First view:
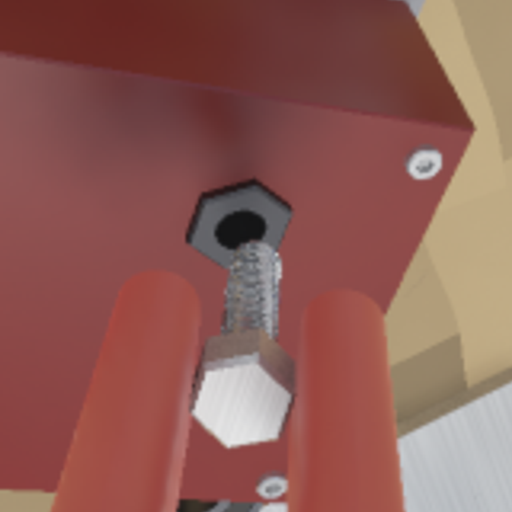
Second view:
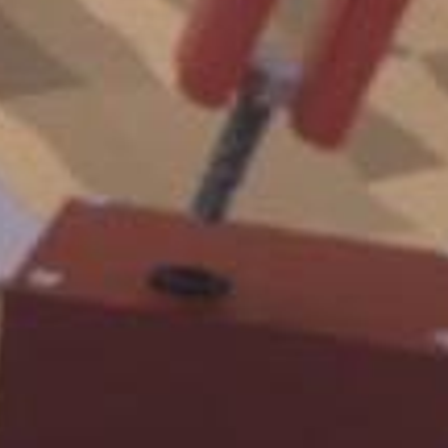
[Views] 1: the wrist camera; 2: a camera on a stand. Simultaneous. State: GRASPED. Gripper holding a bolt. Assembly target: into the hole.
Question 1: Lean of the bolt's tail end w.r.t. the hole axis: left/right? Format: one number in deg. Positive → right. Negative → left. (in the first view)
-9.4
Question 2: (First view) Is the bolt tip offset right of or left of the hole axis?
right
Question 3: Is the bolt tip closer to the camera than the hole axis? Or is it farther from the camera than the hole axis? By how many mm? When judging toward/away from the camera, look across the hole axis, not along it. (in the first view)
closer, 3.9 mm
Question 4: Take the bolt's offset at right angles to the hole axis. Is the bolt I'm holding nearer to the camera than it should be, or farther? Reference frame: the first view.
It's nearer than it should be.
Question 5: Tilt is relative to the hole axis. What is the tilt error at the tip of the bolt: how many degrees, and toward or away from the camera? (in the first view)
17.5° away from the camera
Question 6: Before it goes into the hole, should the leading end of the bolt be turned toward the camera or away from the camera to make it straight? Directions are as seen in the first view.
toward
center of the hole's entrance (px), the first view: (240, 230)
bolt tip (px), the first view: (255, 263)
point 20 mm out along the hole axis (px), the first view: (269, 353)
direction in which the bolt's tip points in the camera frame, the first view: [0.05, -0.27, 0.96]
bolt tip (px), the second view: (204, 215)
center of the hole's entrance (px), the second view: (191, 274)
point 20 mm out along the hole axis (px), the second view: (208, 145)
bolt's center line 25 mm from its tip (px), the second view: (269, 73)
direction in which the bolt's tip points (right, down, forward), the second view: [-0.39, 0.83, 0.41]
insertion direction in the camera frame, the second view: [-0.13, 0.96, 0.23]
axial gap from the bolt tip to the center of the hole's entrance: 10.1 mm
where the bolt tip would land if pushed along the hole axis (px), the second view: (195, 281)
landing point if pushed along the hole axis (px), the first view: (241, 205)
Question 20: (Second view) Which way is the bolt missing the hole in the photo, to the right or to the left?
It's missing it to the right.
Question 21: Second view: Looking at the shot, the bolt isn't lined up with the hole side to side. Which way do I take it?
Left
